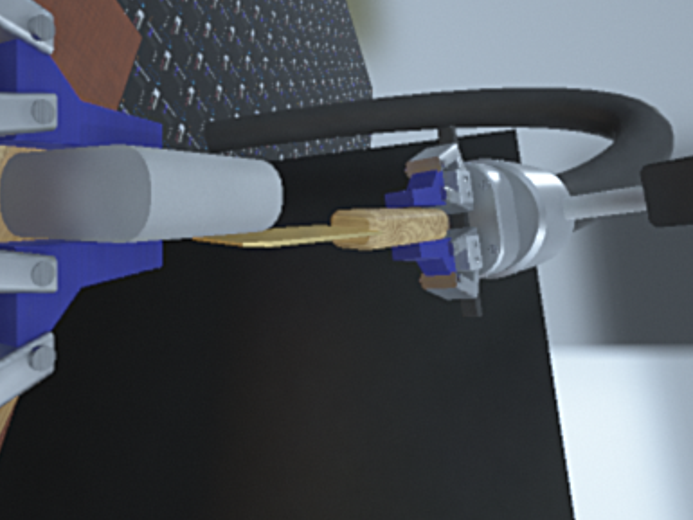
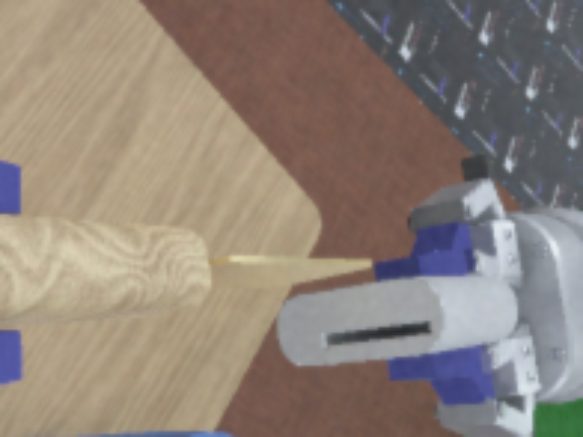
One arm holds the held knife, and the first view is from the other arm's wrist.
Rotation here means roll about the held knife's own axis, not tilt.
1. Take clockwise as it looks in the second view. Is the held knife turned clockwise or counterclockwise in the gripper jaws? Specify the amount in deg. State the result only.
Counterclockwise, 11°
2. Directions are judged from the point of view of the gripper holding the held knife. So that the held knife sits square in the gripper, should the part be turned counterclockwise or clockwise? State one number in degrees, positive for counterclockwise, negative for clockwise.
-11
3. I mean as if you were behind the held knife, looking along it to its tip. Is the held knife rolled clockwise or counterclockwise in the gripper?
Counterclockwise
